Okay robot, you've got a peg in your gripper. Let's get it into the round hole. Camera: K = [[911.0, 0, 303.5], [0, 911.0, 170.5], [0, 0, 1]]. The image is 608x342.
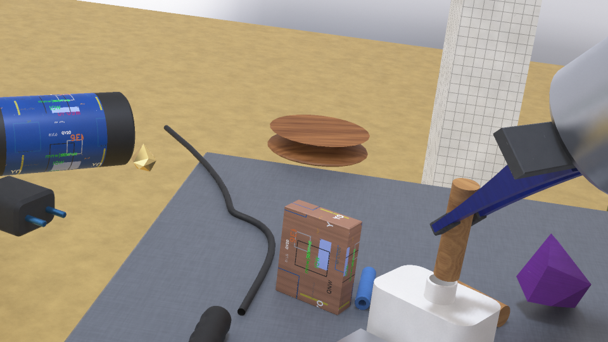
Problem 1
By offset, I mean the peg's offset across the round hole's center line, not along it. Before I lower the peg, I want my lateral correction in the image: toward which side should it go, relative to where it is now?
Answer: The left.

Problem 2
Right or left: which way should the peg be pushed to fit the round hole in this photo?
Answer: It should be pushed to the left.

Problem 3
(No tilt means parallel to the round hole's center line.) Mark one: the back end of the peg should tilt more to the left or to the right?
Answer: left

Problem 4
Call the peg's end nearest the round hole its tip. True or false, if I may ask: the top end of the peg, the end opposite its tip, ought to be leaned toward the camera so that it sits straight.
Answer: False

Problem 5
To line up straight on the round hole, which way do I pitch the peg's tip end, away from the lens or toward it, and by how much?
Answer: Toward the lens, 5°

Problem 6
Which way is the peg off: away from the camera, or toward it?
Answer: toward

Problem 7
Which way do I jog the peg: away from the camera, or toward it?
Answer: away
